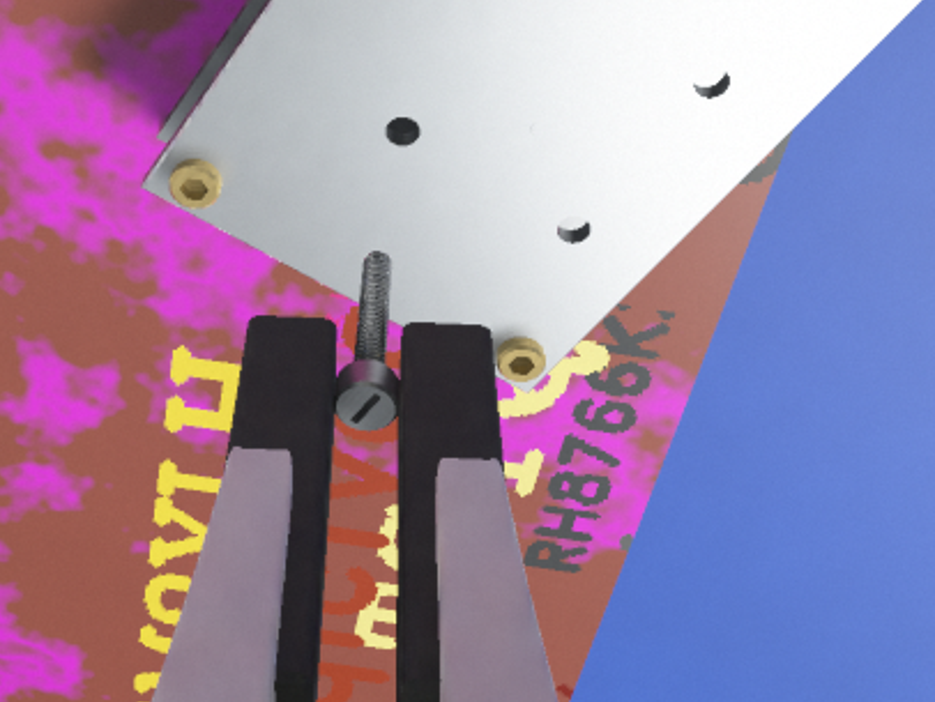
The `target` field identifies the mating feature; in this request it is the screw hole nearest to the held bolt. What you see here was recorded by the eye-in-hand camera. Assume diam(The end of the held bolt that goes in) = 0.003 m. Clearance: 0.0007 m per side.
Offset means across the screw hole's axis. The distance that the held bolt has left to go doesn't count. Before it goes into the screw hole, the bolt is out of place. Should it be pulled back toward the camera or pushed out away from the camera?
Pushed out
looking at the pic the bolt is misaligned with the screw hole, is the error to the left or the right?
to the left
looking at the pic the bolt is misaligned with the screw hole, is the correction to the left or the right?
to the right
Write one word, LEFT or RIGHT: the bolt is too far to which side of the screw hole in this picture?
LEFT
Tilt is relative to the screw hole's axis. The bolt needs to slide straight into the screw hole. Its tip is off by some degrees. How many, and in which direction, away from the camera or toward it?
2 degrees, away from the camera.
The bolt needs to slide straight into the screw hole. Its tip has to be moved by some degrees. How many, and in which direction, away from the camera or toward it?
2 degrees, toward the camera.
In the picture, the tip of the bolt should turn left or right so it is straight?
left
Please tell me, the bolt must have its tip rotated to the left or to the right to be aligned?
To the left.
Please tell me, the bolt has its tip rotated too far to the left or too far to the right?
Too far to the right.
